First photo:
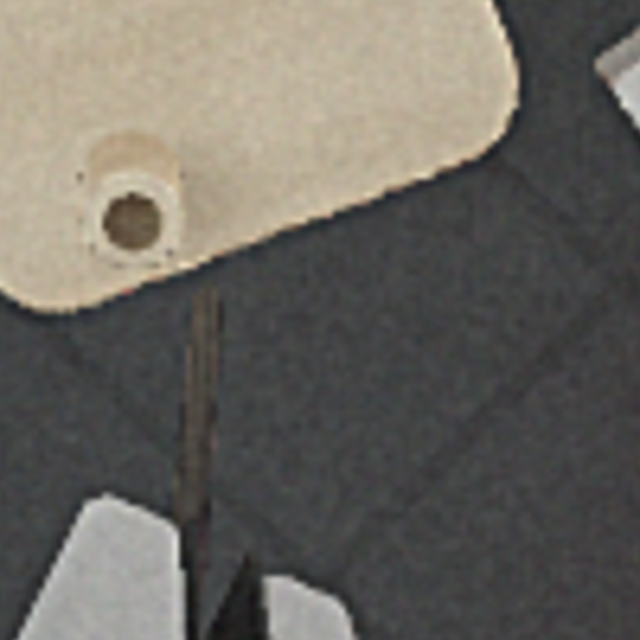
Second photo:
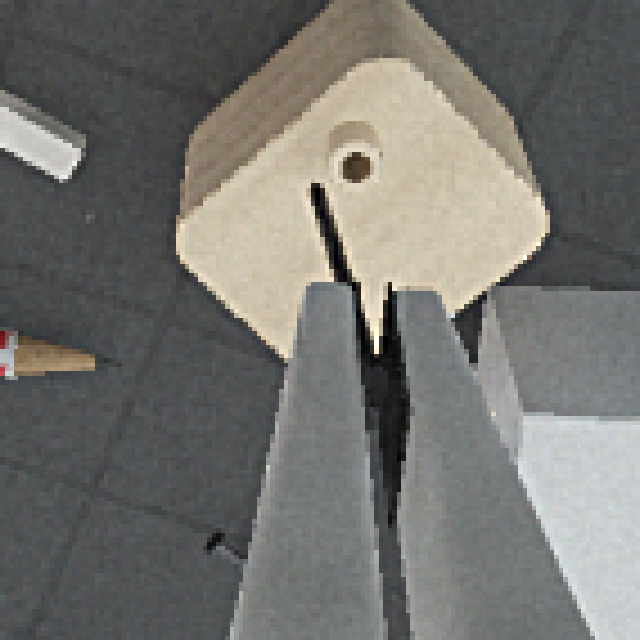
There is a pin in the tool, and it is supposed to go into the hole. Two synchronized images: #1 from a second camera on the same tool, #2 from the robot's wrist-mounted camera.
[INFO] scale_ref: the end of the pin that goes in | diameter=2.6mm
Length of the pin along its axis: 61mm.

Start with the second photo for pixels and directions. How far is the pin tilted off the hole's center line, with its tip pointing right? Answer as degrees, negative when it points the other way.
-6
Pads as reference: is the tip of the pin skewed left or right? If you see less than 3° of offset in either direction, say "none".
Left
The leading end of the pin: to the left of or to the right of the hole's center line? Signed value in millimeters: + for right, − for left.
-6.6
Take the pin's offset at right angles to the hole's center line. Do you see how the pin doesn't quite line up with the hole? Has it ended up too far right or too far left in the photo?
It's ended up too far left.
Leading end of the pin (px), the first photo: (209,285)
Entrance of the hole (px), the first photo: (133,222)
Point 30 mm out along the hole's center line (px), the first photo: (141,410)
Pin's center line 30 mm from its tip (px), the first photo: (192,477)
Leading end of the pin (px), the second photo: (313,182)
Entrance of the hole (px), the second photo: (355,168)
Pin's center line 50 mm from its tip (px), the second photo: (363,342)
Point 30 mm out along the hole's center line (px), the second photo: (365,252)
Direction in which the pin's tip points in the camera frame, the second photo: [-0.04, -0.52, 0.85]
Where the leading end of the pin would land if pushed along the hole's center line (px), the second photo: (313,167)
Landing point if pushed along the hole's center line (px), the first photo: (205,253)
